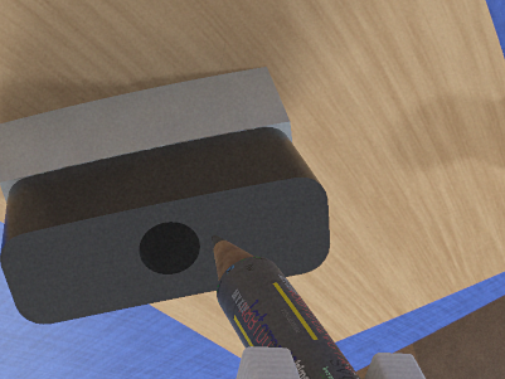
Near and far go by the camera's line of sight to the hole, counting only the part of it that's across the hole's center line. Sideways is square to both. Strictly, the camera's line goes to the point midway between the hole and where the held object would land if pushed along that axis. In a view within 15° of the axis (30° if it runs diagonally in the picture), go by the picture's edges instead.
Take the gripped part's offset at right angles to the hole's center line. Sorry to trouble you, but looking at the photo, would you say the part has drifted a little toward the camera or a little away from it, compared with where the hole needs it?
toward
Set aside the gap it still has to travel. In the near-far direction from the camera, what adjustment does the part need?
Move it farther from the camera.
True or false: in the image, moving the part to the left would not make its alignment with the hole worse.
True
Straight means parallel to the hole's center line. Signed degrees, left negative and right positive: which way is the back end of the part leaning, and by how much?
+9°
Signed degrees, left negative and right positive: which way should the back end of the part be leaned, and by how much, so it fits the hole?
-9°
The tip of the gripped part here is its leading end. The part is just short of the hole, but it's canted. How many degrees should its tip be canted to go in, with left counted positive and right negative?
-9°
